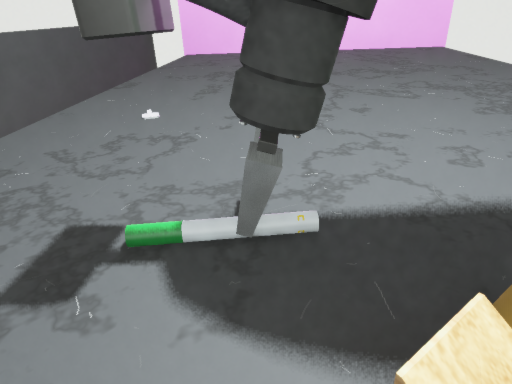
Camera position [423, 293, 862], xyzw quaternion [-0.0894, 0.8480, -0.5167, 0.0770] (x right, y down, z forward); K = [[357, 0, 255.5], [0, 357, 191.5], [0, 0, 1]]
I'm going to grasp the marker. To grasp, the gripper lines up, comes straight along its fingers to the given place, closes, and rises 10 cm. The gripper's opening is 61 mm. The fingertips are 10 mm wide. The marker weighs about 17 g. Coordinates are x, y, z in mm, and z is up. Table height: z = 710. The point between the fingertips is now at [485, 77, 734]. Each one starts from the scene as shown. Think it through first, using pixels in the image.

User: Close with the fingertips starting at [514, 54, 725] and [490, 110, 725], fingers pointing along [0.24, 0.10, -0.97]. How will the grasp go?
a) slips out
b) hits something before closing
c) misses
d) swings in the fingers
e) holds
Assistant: Open fingertips: [221, 201] and [229, 244]
Their height above the table: 15 mm
Way in: clear.
The fingers overlap it by 2 mm from their tips.
They meet a corner or a slope.
That's too steep for friction to hold.
Answer: a

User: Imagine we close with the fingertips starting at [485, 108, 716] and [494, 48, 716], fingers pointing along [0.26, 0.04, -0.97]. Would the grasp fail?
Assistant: Open fingertips: [238, 254] and [247, 209]
Their height above the table: 6 mm
Way in: clear.
The fingers overlap it by 11 mm from their tips.
Width at the pads: 17 mm
Once gripped, the pads press on it head-on.
Weight: about 17 g
Center of mass: [223, 228]
The pads can hold that.
Answer: No

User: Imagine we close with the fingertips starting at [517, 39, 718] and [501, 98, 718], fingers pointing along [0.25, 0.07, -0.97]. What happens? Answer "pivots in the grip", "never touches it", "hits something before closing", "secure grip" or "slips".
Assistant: Open fingertips: [224, 200] and [220, 241]
Their height above the table: 8 mm
Way in: clear.
The fingers overlap it by 10 mm from their tips.
Width at the pads: 15 mm
Once gripped, the pads press on it head-on.
Weight: about 17 g
Center of mass: [223, 228]
The pads can hold that.
Answer: secure grip

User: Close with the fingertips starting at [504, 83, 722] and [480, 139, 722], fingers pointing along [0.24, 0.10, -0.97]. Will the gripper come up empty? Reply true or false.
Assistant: Open fingertips: [222, 225] and [231, 279]
Their height above the table: 12 mm
Way in: a finger hits the marker at [231, 218].
Answer: true

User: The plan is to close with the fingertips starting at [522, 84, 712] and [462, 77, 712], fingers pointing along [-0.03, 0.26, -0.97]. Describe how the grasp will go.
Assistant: Open fingertips: [200, 234] and [281, 237]
Their height above the table: 2 mm
Way in: a finger hits the marker at [281, 215].
Answer: A finger hits the marker on the way in.
